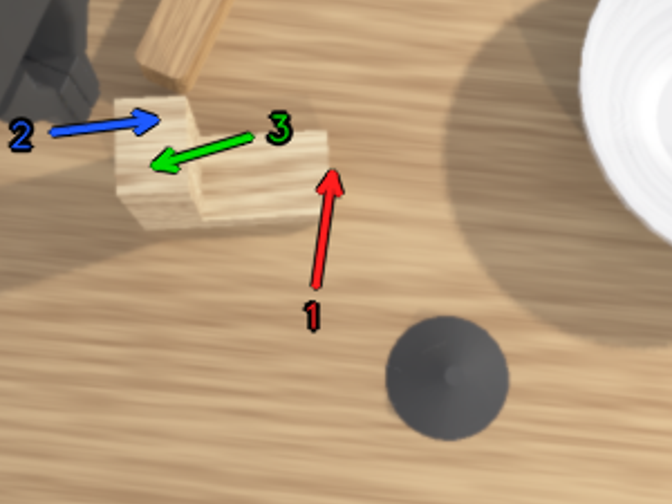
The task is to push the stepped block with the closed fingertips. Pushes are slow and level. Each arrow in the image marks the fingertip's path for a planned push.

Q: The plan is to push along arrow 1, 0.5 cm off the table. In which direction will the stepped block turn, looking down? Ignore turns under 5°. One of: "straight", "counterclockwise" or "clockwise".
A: counterclockwise

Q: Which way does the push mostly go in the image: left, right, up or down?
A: up

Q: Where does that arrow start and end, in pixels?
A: From (315, 285) to (332, 174)
